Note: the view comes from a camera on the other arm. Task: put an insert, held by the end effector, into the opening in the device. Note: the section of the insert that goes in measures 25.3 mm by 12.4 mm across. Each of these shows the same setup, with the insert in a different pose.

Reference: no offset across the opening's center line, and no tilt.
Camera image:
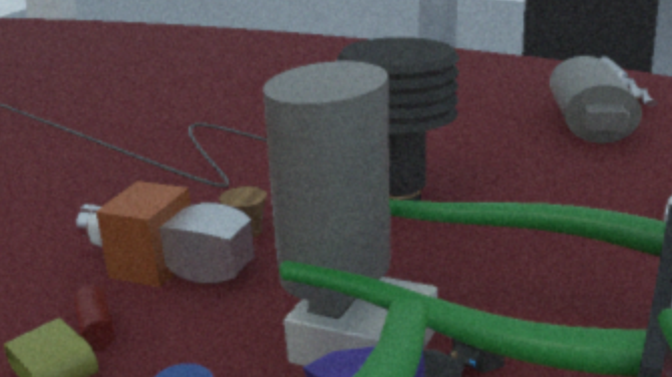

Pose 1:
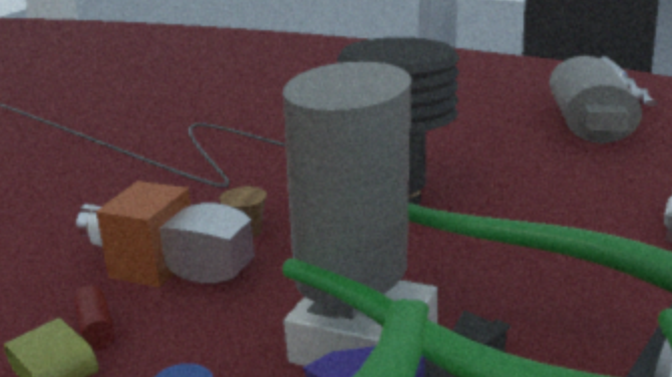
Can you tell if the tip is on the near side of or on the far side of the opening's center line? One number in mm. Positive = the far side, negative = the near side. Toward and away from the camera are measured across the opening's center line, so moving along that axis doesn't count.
-2.7
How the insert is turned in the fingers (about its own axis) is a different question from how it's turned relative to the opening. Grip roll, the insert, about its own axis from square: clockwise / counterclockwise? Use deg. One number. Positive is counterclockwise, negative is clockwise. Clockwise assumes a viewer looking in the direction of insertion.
10.8
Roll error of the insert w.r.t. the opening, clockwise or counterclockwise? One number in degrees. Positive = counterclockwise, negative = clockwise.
-1.9
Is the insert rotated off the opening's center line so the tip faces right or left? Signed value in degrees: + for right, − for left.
-1.0
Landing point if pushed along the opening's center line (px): [352, 300]
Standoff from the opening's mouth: 0.7 mm

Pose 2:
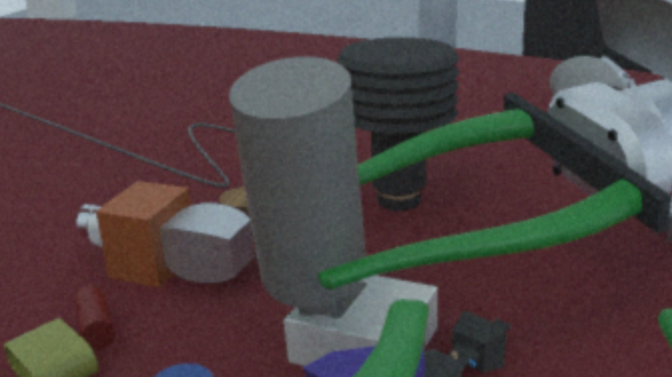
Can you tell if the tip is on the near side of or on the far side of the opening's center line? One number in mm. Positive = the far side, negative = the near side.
-1.2
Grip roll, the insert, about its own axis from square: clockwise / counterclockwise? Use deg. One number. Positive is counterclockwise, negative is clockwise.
-22.9
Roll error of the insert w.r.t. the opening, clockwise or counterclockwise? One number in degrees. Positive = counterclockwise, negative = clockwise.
24.1
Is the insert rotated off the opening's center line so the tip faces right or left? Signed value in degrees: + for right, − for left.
3.1
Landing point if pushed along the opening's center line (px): [318, 300]
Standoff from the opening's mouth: 2.7 mm

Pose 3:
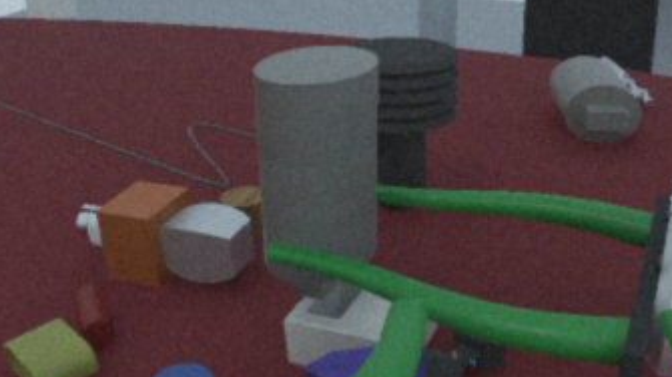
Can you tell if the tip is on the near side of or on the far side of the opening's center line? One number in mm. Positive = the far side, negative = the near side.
3.1
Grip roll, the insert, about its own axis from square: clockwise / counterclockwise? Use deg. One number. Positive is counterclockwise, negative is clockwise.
0.0
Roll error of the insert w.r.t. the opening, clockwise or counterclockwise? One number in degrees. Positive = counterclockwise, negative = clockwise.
0.0
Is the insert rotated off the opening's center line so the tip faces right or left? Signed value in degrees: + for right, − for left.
-1.5
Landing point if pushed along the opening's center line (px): [323, 293]
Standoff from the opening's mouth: 5.3 mm

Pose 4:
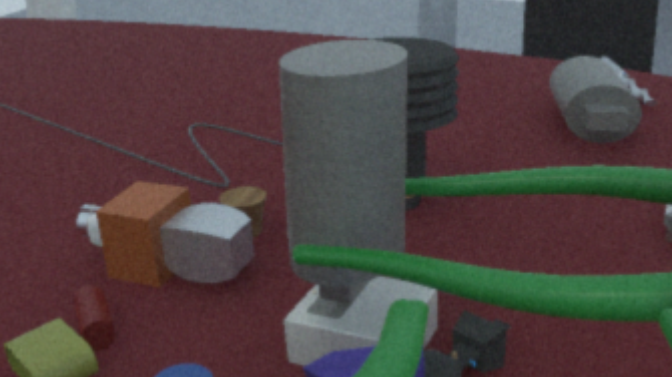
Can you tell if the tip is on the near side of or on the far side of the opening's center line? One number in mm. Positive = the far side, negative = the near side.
-8.1
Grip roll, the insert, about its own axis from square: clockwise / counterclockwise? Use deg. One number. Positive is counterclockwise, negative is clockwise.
0.0
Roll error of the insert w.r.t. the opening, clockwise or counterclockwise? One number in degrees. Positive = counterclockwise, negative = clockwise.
1.1
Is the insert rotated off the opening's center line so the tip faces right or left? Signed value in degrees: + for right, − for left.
-1.0
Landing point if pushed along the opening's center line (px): [350, 308]
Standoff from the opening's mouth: 9.8 mm

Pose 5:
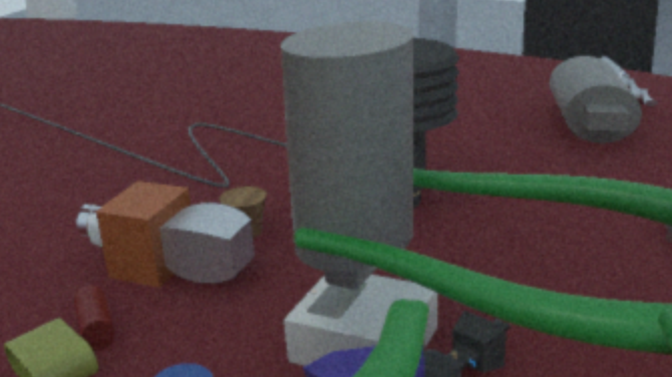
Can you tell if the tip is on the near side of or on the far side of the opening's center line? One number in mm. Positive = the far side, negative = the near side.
-9.6
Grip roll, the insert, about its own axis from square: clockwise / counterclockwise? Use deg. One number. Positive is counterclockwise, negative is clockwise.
0.0
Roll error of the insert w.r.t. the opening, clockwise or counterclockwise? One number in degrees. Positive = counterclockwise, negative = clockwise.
-2.2
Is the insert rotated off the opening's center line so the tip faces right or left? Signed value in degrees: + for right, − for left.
0.0
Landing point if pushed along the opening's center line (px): [358, 310]
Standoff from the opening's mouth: 16.4 mm

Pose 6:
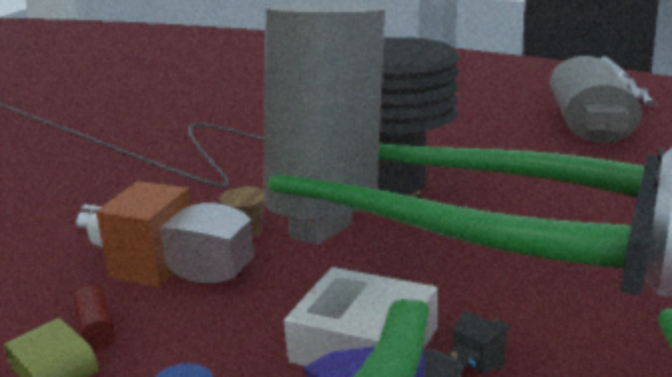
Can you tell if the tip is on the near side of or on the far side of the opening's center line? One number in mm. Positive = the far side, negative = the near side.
13.4
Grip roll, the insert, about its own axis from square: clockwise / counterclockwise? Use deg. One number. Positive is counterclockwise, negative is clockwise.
-6.9
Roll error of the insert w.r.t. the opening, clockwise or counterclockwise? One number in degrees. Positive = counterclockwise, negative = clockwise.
-5.6
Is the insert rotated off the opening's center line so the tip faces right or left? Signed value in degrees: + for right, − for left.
-3.9
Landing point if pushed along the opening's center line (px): [324, 279]
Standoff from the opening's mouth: 20.5 mm
